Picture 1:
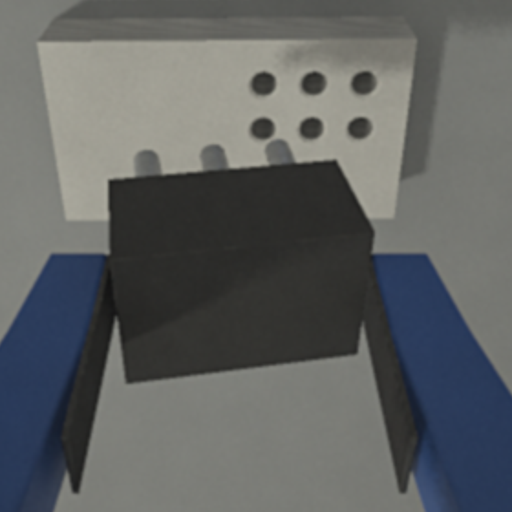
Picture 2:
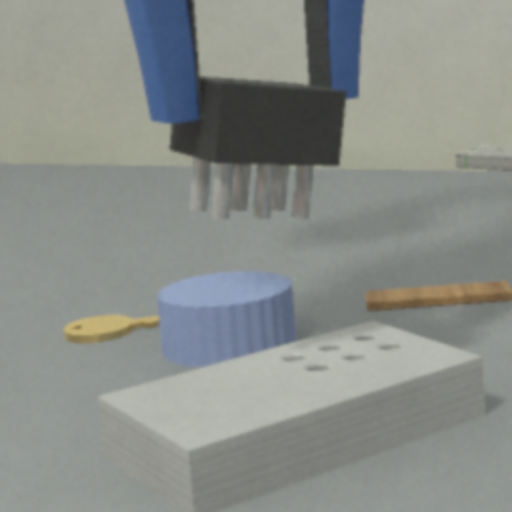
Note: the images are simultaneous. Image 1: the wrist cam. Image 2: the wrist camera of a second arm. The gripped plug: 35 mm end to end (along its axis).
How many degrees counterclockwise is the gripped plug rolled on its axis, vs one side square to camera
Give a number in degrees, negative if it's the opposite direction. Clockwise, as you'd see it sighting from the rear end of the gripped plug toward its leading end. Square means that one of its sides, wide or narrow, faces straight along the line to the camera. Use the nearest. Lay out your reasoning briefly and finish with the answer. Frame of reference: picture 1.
Across its leading end, its midline runs from [139, 189] to [284, 176]
Square to the camera, that would run from [142, 200] to [283, 165]
So it's rolled about 11° clockwise
Final answer: -11
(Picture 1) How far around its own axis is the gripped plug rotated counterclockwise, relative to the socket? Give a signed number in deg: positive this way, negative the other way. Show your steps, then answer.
Across its leading end, its midline runs from [139, 189] to [284, 176]
Matched to the socket, that would run from [139, 189] to [284, 175]
So it's rolled about 0°
Final answer: 0
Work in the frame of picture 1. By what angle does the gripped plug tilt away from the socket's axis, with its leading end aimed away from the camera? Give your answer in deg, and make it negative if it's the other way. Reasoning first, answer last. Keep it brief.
If it were straight, the gripped plug would be seen about 31° from end-on
It's seen about 35° from end-on
Its rear end leans 35 - 31 = 4° farther from the camera, so its leading end points closer to the camera
Final answer: -4
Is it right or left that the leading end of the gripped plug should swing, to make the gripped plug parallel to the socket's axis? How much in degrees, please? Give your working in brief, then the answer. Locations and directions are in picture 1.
Leading end at [213, 182]
30 mm back along its center line: [240, 291]
If it were straight, that would be at [207, 285]
The difference has a component of 31.6 px right
At about 6.58 px/mm, that's 31.6 / 6.58 = 4.8 mm
Its rear end leans asin(4.8 / 30) = 9° that way, so its leading end points left
Final answer: 9° right
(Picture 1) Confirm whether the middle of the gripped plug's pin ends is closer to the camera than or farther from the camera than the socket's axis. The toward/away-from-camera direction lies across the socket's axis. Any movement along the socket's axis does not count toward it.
closer
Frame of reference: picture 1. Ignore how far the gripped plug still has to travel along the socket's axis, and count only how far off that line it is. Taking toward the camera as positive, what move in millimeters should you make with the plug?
-6.7 mm
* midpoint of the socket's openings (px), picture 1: [313, 107]
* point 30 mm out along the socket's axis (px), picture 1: [326, 170]
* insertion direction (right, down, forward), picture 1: [0.00, -0.52, 0.85]
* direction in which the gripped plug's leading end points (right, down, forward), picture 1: [-0.17, -0.55, 0.82]
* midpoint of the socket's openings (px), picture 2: [342, 351]
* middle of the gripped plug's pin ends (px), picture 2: [249, 213]
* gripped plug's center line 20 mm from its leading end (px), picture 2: [256, 138]
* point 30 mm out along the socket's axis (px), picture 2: [334, 245]
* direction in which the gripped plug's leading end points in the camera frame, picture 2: [-0.10, 0.99, 0.08]
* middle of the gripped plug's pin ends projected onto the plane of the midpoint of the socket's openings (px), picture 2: [262, 367]
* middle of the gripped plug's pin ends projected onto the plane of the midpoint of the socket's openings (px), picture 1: [218, 90]
